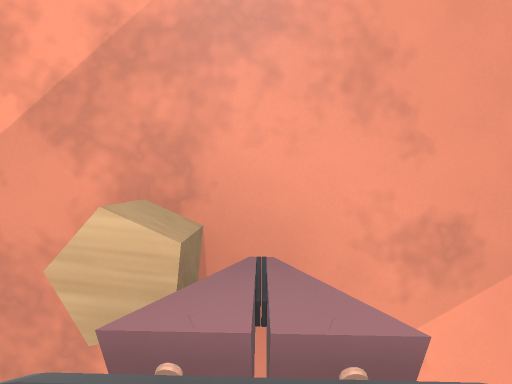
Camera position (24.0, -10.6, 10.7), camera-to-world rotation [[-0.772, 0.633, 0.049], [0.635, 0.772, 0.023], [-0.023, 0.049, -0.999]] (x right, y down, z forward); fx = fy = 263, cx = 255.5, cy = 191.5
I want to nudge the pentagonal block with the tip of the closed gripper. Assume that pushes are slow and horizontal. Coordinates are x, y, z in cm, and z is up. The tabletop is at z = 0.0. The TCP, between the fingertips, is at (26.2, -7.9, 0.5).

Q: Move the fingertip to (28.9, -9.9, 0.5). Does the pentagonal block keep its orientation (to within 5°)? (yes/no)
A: no

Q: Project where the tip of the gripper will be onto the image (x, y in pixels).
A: (177, 272)

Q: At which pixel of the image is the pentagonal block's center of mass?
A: (139, 264)

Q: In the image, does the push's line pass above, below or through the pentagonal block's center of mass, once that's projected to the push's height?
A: Below it
